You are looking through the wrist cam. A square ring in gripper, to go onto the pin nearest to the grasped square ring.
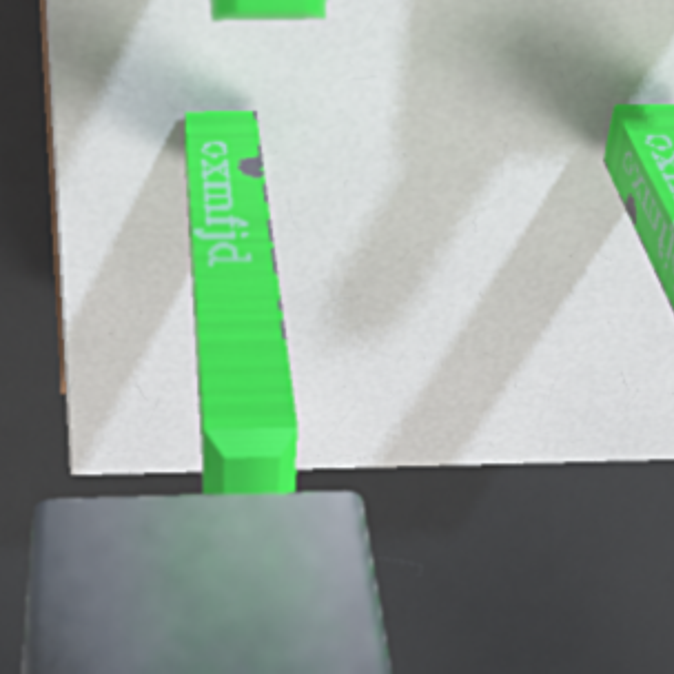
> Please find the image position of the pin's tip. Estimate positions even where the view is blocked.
(251, 476)

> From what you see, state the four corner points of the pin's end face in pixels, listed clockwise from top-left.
(224, 457), (280, 456), (278, 494), (223, 495)

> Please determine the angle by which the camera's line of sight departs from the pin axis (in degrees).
49°

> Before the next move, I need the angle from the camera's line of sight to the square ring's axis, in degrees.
54°

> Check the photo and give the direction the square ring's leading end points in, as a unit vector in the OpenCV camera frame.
[-0.04, -0.52, 0.85]

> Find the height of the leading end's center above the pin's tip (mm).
11 mm

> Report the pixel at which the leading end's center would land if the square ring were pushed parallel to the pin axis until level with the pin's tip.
(190, 462)

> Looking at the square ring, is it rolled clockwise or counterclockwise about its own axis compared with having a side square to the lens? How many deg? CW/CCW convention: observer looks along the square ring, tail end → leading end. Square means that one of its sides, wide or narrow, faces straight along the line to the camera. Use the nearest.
Clockwise, 2°

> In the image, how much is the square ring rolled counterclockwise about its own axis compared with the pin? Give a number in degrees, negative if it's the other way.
0

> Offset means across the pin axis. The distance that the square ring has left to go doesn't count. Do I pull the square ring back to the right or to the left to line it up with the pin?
right

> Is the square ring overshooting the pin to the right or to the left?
left

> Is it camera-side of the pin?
Yes.

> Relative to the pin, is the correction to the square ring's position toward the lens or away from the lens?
Away from the lens
